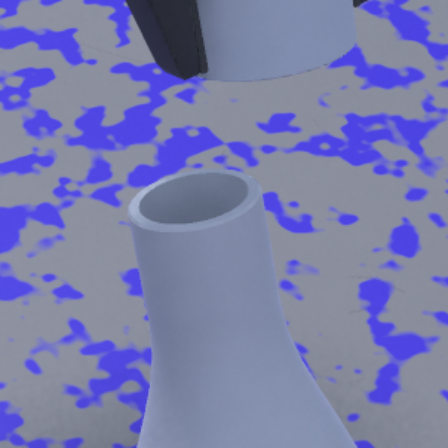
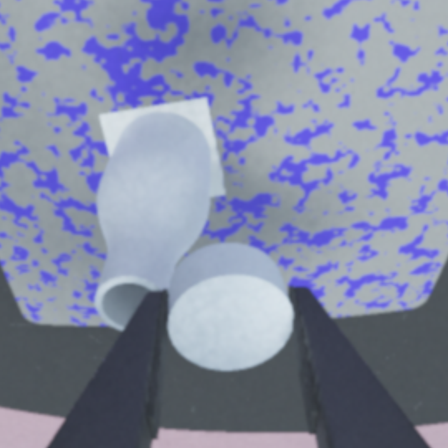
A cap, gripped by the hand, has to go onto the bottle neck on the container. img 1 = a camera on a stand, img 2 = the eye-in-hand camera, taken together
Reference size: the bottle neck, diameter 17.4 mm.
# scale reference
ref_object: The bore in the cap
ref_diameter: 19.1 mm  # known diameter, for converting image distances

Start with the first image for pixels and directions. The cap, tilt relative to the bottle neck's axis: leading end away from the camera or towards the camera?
towards

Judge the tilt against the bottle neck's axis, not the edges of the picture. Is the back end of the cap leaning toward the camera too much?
No

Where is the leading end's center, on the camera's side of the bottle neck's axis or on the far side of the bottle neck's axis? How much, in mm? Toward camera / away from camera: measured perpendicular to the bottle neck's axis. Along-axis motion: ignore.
far side, 21.2 mm

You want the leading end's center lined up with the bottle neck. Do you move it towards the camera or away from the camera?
towards

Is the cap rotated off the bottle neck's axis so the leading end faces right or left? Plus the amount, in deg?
left, 2°

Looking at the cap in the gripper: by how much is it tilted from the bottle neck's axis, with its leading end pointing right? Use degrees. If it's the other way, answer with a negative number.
-2
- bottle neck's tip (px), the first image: [193, 198]
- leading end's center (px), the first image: [268, 51]
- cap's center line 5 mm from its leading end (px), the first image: [264, 16]
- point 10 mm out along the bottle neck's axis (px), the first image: [180, 128]
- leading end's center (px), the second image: [226, 290]
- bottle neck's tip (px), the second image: [132, 306]
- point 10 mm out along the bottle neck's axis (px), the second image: [126, 335]
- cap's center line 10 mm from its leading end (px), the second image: [230, 320]
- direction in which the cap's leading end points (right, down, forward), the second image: [-0.10, -0.25, 0.96]
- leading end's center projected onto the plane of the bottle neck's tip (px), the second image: [225, 264]
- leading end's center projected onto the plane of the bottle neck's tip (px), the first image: [278, 113]
